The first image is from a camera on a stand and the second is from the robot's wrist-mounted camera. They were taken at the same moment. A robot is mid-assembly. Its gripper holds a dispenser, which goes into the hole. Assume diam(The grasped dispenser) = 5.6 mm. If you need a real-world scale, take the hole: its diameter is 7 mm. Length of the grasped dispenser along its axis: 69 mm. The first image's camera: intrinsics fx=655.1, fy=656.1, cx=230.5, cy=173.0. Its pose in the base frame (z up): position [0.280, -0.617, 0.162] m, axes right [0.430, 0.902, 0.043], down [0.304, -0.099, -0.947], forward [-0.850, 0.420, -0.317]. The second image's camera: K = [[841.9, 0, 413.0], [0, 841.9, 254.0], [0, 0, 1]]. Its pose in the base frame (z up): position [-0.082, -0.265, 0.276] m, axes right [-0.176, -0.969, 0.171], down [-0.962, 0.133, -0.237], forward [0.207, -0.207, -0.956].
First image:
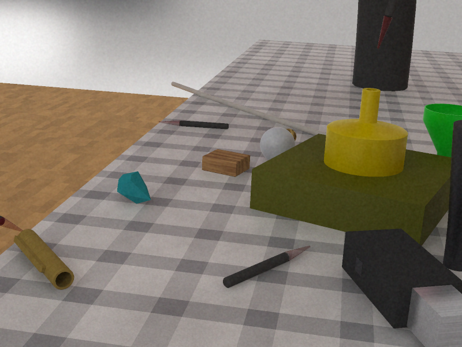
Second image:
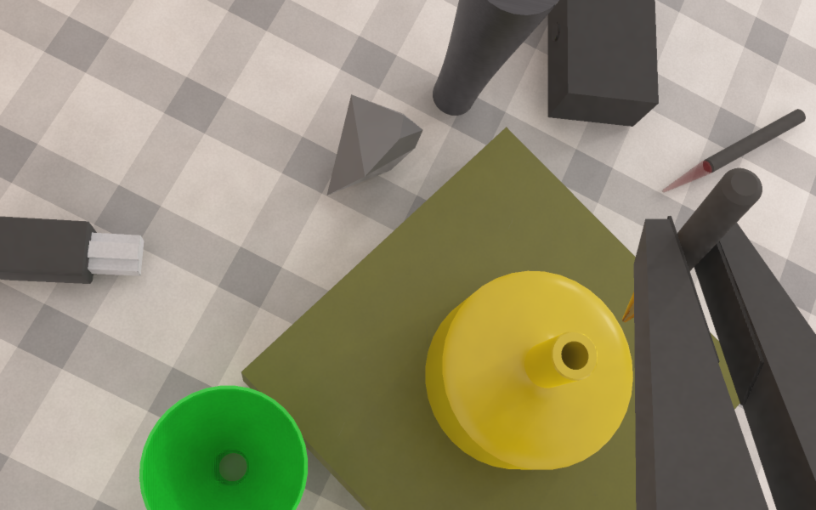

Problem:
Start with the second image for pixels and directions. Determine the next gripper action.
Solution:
Tilt the dispenser's tail end 9° toward the bottom of the picture and 7° further from the camera, pivoting on its tip. Move the dispenser 3.6 mm toward the bottom of the picture and 2.3 mm nearer to the camera. Then guide it straight in.
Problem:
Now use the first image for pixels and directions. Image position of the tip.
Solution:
x=378, y=48
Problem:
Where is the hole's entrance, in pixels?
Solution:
x=371, y=89
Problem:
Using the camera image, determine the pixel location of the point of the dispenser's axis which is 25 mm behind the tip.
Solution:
x=390, y=10
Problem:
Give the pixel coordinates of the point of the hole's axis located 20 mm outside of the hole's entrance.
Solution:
x=374, y=59
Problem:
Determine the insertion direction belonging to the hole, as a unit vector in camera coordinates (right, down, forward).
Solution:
[-0.04, 0.95, 0.32]
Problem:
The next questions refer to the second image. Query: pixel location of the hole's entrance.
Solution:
x=574, y=355
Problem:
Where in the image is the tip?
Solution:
x=624, y=319
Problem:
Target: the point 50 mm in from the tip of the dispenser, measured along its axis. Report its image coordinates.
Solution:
x=699, y=234
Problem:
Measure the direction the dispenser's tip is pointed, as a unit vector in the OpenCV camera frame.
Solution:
[0.00, 0.34, 0.94]
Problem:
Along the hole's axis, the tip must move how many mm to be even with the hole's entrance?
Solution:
28.0 mm
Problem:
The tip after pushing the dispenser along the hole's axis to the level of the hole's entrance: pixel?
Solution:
x=577, y=338
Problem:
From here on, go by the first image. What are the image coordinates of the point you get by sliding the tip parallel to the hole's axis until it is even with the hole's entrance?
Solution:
x=373, y=90
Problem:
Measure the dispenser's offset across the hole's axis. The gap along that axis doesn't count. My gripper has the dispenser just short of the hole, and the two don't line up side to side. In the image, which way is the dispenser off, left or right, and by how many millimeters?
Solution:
Right, 1.2 mm
